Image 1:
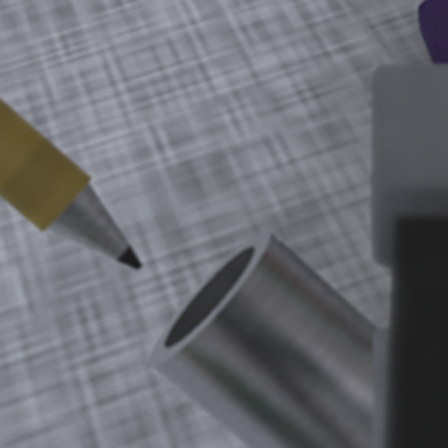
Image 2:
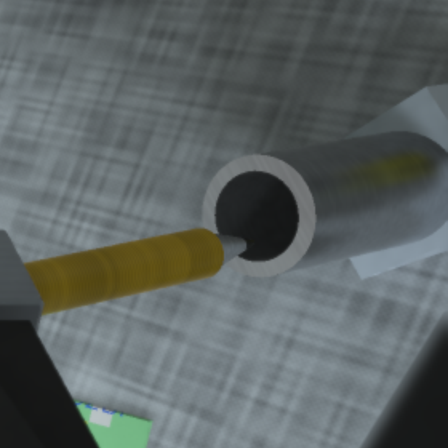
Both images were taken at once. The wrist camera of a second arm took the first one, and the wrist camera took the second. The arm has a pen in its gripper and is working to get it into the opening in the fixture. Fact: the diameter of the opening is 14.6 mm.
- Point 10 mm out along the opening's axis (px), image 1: (139, 236)
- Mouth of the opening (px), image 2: (254, 216)
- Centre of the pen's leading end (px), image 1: (140, 267)
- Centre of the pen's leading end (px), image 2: (252, 242)
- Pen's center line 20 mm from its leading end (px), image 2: (143, 265)
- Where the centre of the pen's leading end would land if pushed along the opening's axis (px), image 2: (295, 233)
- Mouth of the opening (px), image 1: (209, 296)
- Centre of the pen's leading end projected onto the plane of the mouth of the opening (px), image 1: (202, 321)
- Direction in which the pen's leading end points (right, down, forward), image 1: [0.71, 0.66, 0.26]
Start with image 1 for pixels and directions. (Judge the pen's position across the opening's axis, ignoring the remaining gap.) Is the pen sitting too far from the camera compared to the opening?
No
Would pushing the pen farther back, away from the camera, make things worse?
No
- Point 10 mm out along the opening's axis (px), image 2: (205, 226)
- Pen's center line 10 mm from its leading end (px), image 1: (63, 202)
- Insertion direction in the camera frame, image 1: [0.71, 0.66, 0.26]
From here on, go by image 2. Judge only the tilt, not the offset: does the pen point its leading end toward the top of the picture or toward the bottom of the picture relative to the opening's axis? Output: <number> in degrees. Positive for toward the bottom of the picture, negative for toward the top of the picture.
0
